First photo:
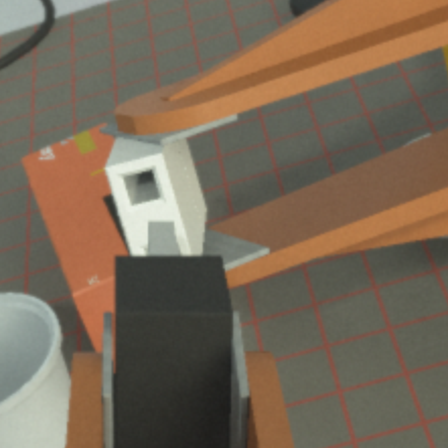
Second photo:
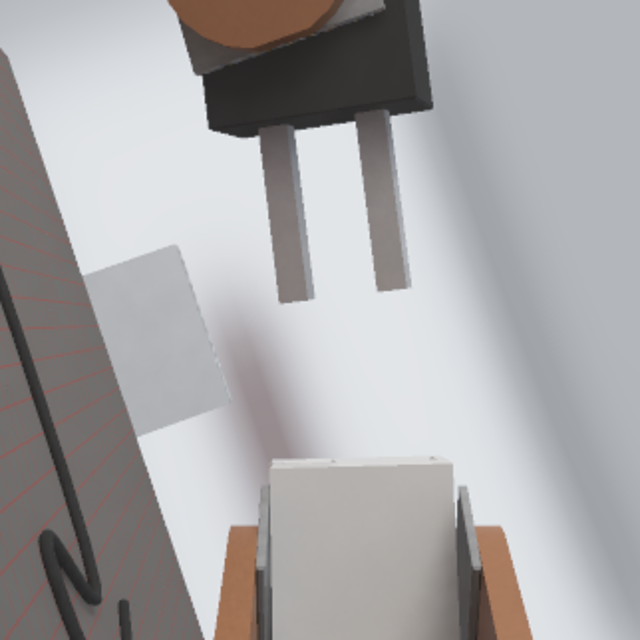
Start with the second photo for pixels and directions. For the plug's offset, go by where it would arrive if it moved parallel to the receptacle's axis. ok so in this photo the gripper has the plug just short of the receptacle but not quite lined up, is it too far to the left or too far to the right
too far to the left

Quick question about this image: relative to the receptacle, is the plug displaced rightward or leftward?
It's displaced leftward.

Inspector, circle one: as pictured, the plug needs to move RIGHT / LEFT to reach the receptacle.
Right

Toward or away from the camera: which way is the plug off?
Toward the camera

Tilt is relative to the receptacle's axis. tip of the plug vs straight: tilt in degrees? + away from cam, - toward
+5°

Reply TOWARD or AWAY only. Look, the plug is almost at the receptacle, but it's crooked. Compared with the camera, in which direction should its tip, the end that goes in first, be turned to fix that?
TOWARD

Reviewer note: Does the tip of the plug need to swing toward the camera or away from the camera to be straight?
The tip needs to swing 5° toward the camera.

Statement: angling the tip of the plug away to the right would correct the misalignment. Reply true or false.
false

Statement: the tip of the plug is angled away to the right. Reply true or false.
true
